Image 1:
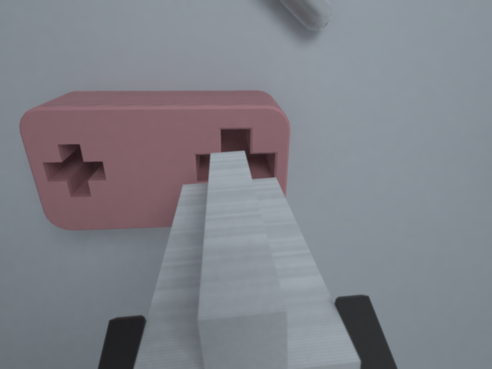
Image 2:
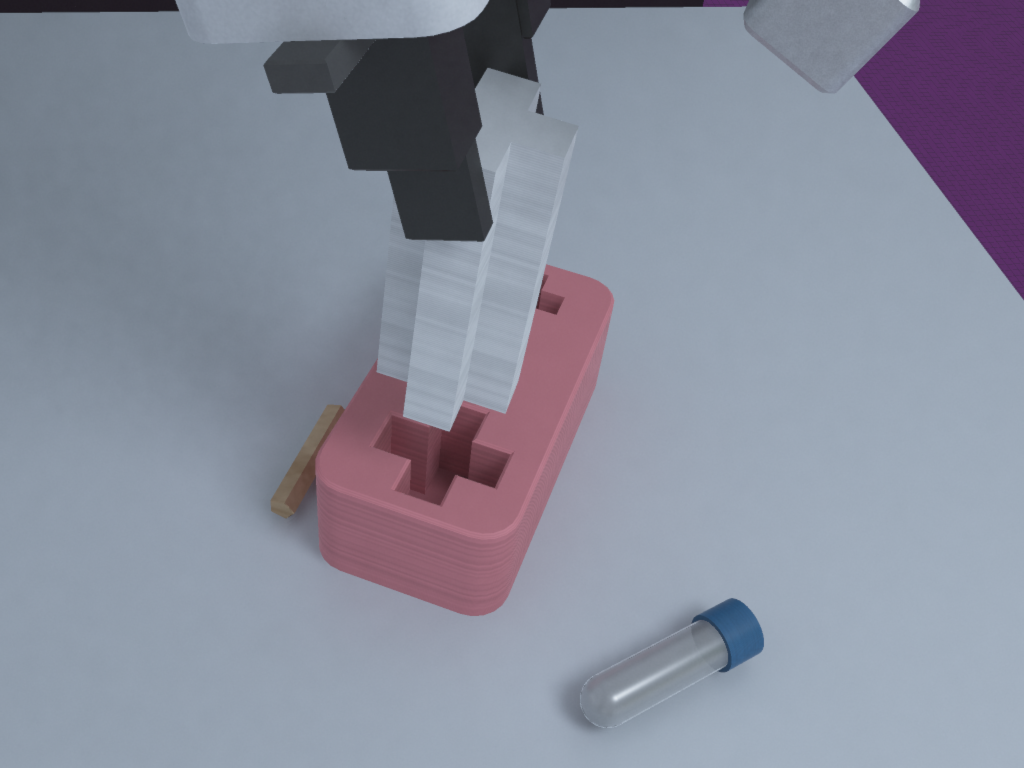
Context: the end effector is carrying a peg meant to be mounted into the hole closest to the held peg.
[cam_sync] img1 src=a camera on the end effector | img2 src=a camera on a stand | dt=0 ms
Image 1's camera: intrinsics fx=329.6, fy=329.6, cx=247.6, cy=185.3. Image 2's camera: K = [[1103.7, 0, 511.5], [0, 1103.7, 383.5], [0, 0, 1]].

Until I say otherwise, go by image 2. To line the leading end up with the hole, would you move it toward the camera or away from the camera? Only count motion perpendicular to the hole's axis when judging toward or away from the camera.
Toward

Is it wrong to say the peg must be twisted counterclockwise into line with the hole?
Yes

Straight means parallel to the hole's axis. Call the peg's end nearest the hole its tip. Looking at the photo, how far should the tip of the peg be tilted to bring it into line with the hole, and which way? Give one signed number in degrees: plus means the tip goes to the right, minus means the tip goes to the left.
3°

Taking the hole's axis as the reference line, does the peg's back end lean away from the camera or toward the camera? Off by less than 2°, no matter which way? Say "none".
none

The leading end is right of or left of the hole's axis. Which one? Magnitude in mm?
0 mm
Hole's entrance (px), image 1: (235, 168)
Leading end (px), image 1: (231, 196)
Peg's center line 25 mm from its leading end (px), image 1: (233, 224)
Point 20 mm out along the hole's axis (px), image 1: (237, 185)
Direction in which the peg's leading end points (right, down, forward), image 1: [-0.08, -0.37, 0.92]
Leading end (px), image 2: (448, 376)
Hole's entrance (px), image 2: (442, 448)
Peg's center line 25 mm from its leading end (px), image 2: (458, 315)
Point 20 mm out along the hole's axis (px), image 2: (445, 404)
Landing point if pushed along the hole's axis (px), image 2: (443, 440)
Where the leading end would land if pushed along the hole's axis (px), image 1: (229, 170)

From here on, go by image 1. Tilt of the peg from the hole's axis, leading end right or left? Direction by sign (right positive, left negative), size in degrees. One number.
-1

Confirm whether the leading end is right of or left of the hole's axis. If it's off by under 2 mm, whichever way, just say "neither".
Left
